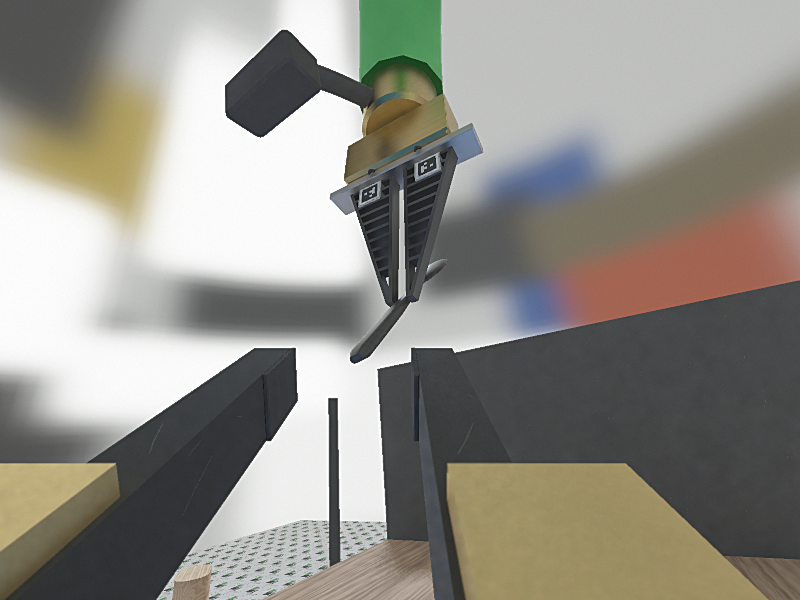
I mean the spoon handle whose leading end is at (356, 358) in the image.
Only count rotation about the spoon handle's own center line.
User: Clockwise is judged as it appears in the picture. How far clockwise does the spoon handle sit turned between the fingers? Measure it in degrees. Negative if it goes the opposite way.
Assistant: -10
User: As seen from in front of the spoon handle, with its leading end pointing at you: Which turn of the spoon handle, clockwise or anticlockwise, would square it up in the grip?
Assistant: Clockwise
